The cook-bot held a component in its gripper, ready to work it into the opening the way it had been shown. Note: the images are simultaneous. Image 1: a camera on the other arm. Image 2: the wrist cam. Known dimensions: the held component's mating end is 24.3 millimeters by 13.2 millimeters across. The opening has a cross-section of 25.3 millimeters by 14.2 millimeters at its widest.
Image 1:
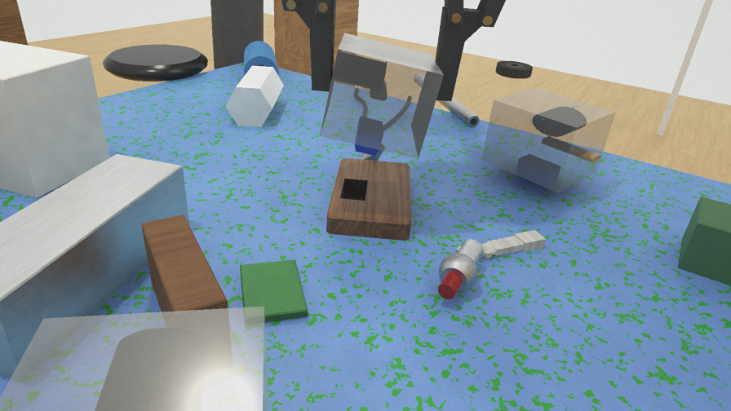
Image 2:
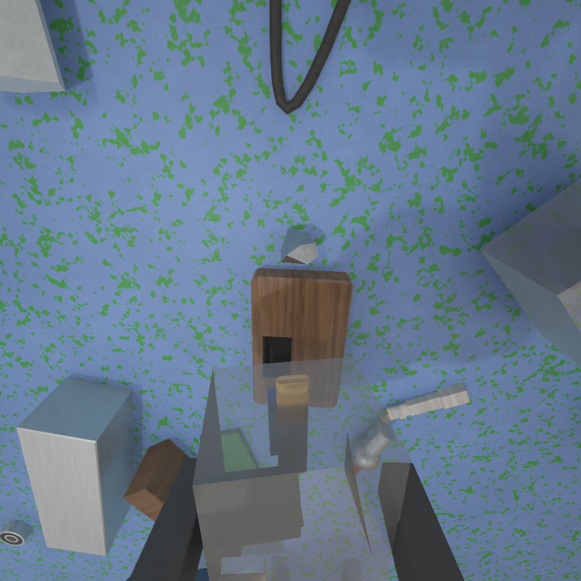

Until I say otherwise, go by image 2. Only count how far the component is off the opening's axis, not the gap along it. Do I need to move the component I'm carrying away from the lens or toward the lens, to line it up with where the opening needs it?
I need to move it toward the lens.
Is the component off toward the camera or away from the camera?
away from the camera
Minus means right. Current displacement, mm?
-5 mm
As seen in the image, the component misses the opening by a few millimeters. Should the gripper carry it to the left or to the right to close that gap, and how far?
To the left, 5 mm
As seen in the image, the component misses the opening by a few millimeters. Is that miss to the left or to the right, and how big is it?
To the right, 5 mm
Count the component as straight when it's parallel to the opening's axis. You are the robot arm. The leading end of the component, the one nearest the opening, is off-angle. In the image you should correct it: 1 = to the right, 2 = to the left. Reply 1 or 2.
1
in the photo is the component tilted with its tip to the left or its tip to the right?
left
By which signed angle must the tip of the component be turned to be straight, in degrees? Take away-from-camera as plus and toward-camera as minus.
-5°
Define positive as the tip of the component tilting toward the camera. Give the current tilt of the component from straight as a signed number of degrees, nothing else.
-5
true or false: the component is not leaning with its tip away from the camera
false
